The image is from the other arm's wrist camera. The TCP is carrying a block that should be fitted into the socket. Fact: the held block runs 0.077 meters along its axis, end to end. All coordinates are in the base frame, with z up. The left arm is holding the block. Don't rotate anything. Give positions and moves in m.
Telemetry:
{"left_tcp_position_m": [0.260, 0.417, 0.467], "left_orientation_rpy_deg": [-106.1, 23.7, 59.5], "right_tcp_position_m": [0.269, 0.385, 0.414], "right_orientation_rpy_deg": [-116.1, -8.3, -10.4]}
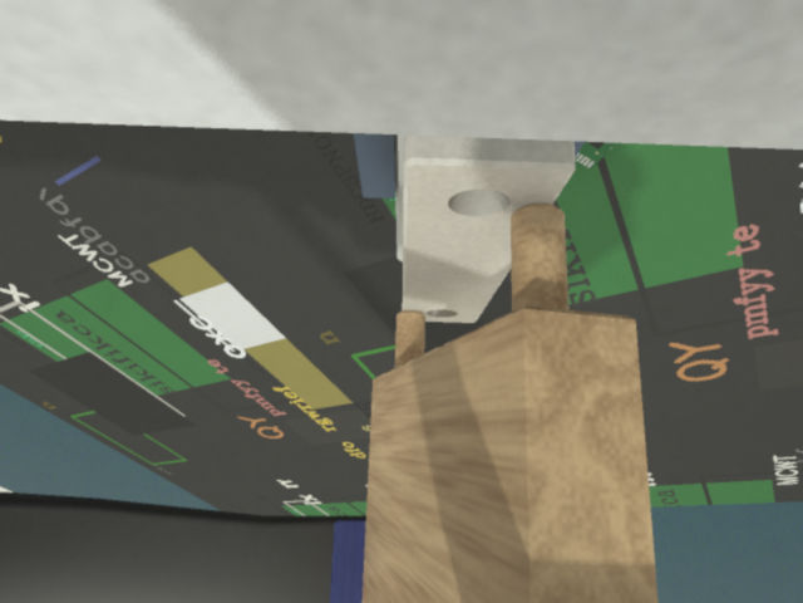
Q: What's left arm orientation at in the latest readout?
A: [-106.1, 23.7, 59.5]
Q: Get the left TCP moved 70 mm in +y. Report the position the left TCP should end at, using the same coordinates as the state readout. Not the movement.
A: [0.260, 0.487, 0.467]
